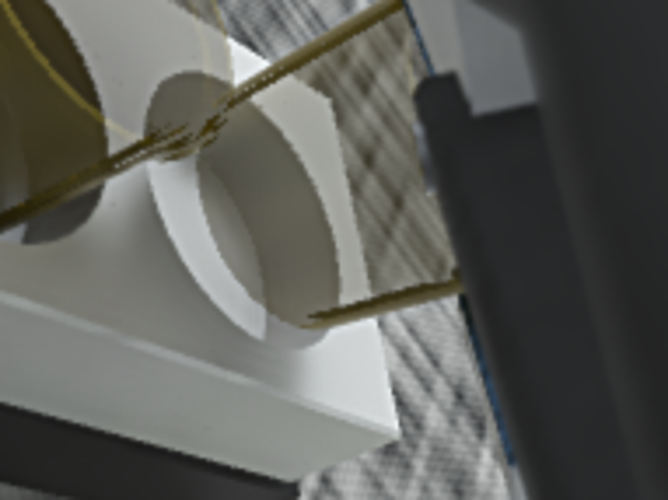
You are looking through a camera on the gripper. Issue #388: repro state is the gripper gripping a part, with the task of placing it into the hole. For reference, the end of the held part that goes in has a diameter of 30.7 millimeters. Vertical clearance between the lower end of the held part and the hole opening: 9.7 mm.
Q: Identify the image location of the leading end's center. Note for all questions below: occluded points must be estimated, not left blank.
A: (292, 203)
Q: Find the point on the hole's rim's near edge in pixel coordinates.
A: (174, 244)
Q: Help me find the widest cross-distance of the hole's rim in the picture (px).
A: 304
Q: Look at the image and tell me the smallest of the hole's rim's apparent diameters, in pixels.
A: 151
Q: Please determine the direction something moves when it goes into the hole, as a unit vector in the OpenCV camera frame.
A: [-0.76, 0.43, 0.49]
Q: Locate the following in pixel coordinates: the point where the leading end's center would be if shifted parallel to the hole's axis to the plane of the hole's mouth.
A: (230, 235)
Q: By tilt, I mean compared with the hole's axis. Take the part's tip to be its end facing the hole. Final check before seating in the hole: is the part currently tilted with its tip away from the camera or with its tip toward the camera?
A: It is tilted with its tip 10.7° away from the camera.
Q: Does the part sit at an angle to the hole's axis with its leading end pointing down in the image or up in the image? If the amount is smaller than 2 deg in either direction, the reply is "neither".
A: Up
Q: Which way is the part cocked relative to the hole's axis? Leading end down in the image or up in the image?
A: Up
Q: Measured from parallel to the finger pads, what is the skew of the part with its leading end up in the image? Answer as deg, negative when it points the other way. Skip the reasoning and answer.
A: -23.2
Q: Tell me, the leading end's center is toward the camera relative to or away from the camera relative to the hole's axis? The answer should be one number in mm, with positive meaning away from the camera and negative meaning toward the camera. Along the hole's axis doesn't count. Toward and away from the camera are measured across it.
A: -7
